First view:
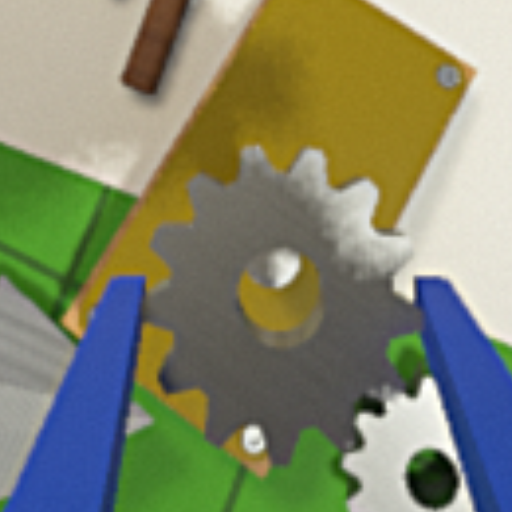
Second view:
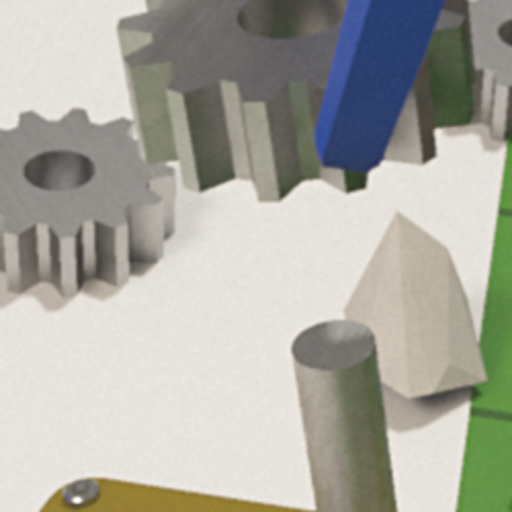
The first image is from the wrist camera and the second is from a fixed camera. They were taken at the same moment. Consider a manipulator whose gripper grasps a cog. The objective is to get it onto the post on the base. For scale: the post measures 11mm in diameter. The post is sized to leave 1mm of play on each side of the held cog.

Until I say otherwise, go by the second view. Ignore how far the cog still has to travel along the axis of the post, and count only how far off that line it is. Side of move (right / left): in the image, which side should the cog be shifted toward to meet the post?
Left

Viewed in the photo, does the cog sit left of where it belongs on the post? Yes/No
No

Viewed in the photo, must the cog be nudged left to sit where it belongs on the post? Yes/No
Yes
